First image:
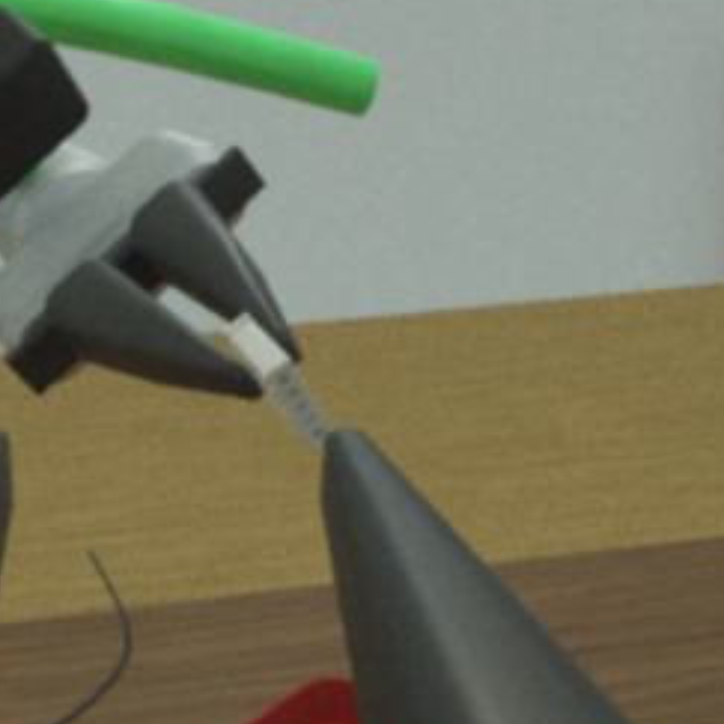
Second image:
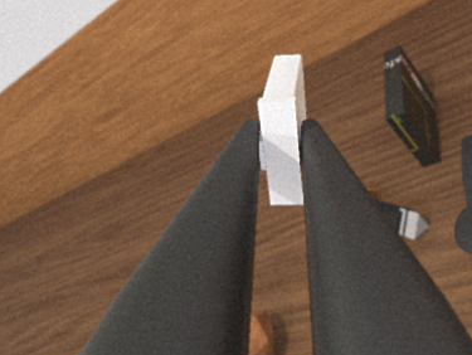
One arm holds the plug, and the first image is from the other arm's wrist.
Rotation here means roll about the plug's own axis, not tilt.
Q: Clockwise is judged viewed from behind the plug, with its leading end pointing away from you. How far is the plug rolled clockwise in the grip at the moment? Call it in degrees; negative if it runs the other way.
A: -5
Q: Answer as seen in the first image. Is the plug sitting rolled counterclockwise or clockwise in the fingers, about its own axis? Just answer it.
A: clockwise
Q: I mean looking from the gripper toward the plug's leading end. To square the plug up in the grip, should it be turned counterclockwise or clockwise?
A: clockwise
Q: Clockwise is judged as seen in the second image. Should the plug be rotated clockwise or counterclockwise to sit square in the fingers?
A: clockwise
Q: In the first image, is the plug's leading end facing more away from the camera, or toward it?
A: toward
